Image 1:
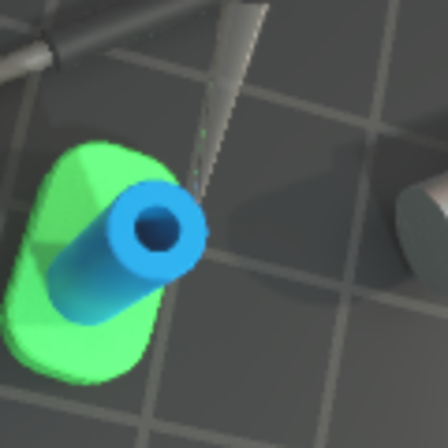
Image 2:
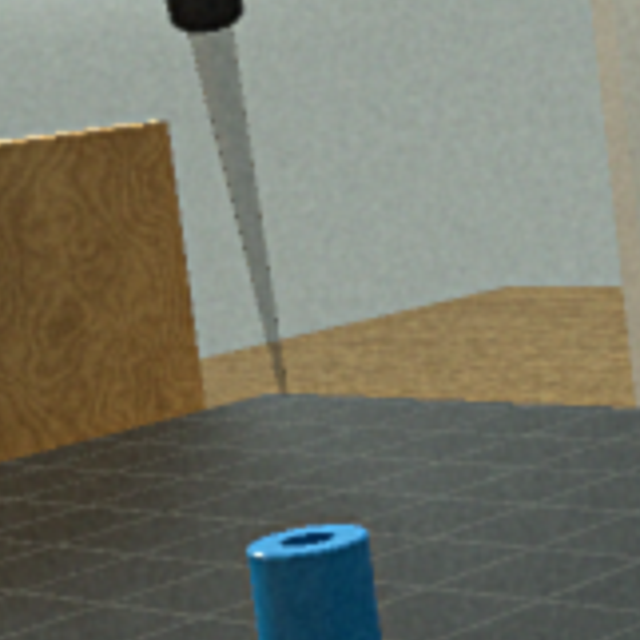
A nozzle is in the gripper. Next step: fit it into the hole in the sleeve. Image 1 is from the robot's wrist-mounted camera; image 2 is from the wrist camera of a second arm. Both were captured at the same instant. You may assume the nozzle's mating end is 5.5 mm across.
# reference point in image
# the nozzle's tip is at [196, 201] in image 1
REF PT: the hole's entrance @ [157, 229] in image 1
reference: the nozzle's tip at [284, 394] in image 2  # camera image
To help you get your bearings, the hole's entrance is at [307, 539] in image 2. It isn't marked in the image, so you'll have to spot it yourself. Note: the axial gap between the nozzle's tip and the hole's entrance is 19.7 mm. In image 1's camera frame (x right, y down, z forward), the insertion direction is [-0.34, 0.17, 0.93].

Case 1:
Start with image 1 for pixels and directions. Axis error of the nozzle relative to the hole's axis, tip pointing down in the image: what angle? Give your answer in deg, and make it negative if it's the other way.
+16.1

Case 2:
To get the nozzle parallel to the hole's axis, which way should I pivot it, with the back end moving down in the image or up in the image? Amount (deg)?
16.1° down

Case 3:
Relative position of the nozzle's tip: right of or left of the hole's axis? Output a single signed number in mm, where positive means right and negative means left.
+1

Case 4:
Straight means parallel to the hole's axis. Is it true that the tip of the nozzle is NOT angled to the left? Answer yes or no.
yes
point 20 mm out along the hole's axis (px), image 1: [192, 201]
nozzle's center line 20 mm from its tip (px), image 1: [214, 127]
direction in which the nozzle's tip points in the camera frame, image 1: [-0.17, 0.44, 0.88]
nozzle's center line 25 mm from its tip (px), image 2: [249, 222]
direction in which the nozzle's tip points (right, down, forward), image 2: [0.09, 0.90, 0.42]
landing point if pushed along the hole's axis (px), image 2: [303, 539]
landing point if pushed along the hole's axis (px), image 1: [161, 228]

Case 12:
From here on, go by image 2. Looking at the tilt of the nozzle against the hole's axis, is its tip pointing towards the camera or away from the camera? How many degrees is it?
18.1° away

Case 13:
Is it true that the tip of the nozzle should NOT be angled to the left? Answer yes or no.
no

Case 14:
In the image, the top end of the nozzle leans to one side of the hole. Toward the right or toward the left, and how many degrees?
Toward the left, 3.6°

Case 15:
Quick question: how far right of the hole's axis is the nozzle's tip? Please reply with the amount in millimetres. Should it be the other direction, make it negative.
-1
